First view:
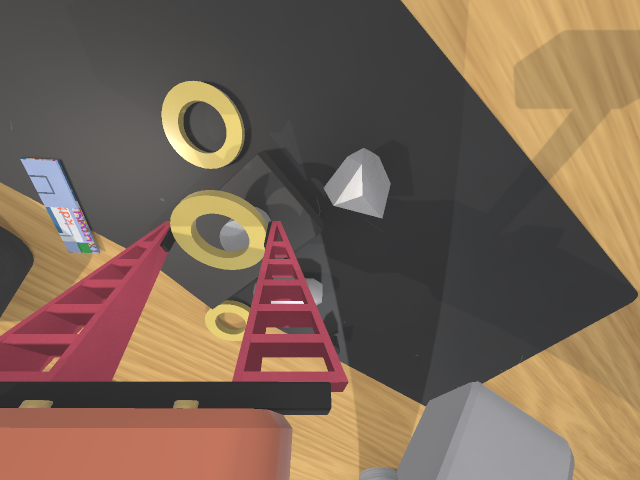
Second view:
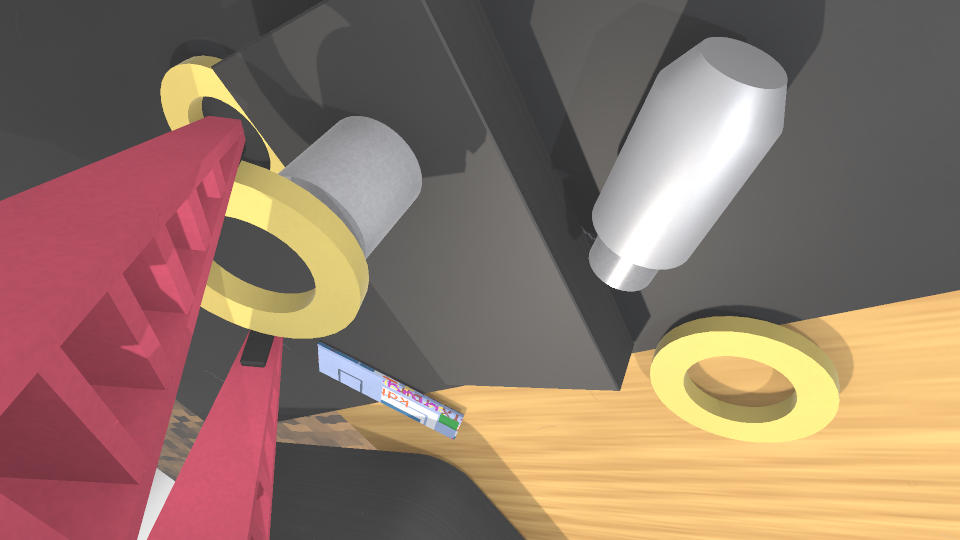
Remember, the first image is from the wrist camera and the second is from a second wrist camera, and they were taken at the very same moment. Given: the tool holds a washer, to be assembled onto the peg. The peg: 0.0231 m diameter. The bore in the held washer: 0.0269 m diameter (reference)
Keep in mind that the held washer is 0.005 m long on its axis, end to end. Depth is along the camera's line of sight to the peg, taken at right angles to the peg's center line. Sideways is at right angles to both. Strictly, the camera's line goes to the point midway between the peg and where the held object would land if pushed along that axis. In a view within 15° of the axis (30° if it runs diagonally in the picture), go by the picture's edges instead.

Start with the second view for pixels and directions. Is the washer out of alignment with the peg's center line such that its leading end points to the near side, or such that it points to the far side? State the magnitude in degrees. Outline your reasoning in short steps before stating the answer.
Leading end at [259, 248]
10 mm back along its center line: [234, 286]
If it were straight, that would be at [224, 282]
The difference has a component of 2.7 px to the near side
At about 2.31 px/mm, that's 2.7 / 2.31 = 1.2 mm
Its back end leans asin(1.2 / 10) = 7° that way, so its leading end points to the far side
Answer: far side, 7°
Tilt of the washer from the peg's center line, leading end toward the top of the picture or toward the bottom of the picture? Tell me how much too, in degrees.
up, 10°
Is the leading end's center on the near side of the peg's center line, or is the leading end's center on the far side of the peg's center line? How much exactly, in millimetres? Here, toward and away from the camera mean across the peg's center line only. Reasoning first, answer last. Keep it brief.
The second view: leading end at [259, 248], peg at [313, 227]
The first view: leading end at [224, 230], peg at [241, 240]
Let g be the gap along the axis, d the offset away from the second view's camera, and s the offset downward in the second view
s ≈ -4.3 mm
In the second view it looks 10.1 mm out along the axis: 0.84 g + 0.55 d + 0.01 s = 10.1
In the first view it looks -9.2 mm across the axis (right is positive): -1.0 d + 0.08 s = -9.2
Solving: g = 6.3 mm, d = 8.9 mm
Answer: far side, 8.9 mm
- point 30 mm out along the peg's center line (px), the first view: [218, 272]
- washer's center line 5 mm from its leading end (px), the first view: [221, 237]
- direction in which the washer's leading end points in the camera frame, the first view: [0.00, -0.63, 0.78]
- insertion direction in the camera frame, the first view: [0.00, -0.45, 0.89]
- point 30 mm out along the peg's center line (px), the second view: [202, 341]
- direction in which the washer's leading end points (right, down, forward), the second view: [0.18, -0.73, 0.65]
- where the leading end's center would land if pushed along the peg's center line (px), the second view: [279, 229]
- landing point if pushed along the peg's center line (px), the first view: [229, 225]
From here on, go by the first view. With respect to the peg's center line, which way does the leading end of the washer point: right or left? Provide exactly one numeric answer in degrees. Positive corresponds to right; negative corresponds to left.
-8
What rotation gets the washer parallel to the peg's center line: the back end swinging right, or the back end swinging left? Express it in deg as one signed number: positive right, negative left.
-8
